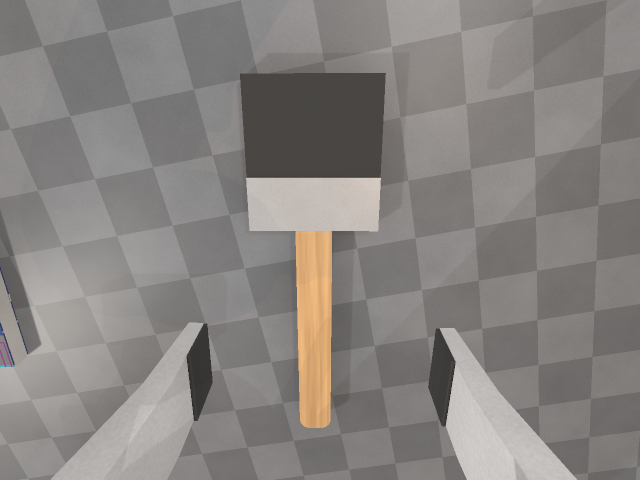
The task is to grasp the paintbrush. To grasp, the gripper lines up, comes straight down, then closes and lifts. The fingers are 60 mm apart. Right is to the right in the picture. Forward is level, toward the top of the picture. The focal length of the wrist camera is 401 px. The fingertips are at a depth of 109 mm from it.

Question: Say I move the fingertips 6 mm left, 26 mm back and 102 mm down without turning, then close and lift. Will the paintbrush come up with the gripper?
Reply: Yes.

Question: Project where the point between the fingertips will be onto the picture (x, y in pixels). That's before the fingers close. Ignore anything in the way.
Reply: (312, 278)

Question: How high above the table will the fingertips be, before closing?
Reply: 4 mm
